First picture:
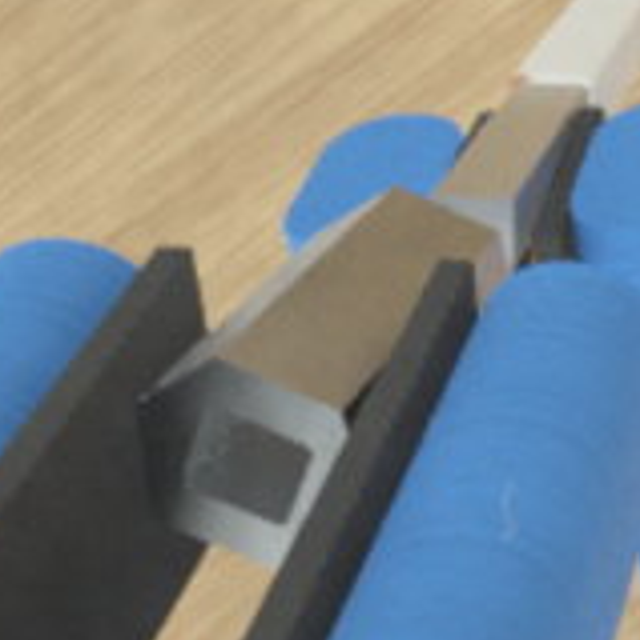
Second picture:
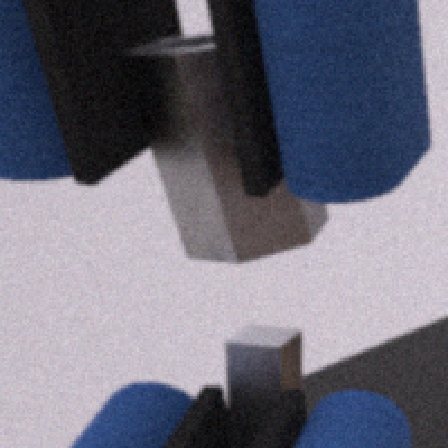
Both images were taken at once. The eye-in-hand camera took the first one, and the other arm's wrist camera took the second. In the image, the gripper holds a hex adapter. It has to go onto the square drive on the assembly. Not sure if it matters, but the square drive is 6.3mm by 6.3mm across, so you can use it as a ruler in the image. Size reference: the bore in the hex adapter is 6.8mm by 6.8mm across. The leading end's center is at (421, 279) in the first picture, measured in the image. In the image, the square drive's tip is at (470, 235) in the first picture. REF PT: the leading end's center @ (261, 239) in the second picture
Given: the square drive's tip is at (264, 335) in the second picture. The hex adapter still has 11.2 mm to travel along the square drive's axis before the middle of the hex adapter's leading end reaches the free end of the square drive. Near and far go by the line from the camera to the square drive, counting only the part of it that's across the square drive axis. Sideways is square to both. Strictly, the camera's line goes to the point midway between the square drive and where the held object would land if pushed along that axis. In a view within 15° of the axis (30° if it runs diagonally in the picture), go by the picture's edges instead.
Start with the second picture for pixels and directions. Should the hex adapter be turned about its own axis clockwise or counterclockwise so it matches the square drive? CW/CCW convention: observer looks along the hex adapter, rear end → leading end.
counterclockwise
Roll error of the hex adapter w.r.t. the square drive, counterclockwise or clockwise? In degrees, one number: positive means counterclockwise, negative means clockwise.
-22
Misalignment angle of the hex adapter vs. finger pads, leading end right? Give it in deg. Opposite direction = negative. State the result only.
8
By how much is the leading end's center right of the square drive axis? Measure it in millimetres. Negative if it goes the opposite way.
0.0
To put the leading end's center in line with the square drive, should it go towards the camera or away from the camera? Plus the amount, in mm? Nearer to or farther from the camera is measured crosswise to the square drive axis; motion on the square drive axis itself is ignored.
1.3 mm towards
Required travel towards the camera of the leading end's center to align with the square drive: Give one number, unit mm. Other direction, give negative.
1.3
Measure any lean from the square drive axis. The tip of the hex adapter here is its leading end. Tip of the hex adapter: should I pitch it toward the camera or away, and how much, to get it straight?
Toward, 2°
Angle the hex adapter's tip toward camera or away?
toward
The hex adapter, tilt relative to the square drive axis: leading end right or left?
right
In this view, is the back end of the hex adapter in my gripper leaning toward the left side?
Yes
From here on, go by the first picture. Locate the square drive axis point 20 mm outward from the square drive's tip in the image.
(394, 346)
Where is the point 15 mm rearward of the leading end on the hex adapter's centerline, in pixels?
(312, 396)
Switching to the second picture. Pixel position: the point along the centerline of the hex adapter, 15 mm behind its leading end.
(223, 110)
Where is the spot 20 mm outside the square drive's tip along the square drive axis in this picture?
(259, 166)
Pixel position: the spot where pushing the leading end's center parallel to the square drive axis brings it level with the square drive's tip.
(263, 331)
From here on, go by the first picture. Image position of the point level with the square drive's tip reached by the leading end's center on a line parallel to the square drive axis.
(462, 221)
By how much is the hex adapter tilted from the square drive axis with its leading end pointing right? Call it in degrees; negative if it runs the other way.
11
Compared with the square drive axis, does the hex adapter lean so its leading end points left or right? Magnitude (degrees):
11 degrees right
